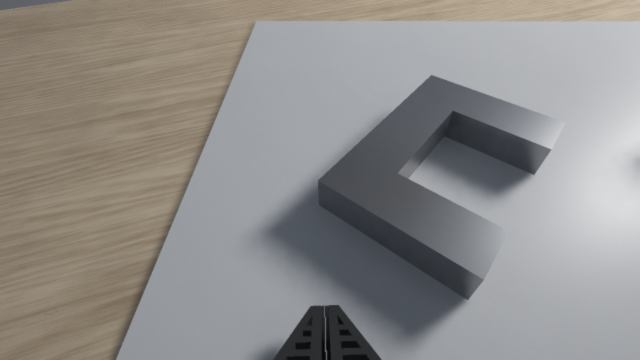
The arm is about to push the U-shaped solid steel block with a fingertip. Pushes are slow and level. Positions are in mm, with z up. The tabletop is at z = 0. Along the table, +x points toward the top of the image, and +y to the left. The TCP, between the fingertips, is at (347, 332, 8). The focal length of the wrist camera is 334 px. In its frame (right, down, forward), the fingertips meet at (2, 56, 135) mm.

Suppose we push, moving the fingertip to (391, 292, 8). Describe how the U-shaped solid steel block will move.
It slides along with almost no turn.

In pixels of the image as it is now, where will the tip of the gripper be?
(406, 225)

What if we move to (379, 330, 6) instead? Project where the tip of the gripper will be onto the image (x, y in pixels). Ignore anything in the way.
(329, 250)

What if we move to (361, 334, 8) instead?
(320, 284)

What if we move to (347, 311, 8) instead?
(376, 318)

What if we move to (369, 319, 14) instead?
(354, 260)
